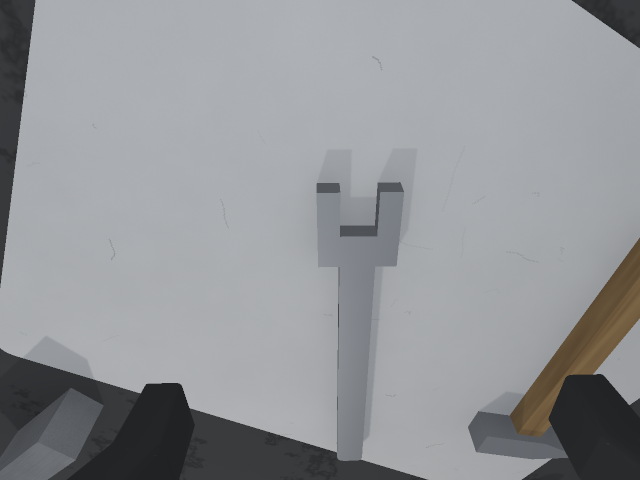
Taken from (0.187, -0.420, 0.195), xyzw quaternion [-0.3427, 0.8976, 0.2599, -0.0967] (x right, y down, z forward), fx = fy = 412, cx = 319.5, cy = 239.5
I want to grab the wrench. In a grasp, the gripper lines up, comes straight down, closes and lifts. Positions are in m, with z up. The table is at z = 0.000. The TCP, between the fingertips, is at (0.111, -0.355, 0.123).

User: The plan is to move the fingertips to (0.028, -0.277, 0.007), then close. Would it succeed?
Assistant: Yes.
